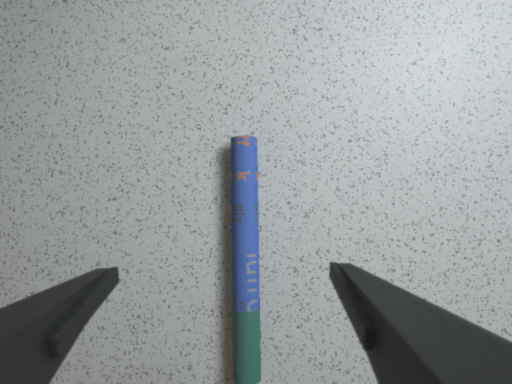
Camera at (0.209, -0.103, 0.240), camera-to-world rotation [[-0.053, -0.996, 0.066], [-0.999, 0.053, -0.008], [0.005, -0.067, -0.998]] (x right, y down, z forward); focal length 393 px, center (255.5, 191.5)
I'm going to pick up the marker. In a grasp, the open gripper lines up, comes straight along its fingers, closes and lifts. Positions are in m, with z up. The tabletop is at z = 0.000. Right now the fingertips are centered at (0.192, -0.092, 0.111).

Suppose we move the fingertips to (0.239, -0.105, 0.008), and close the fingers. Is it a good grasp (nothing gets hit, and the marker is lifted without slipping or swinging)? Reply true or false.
true

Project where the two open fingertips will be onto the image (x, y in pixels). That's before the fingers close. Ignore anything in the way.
(198, 168) and (312, 166)
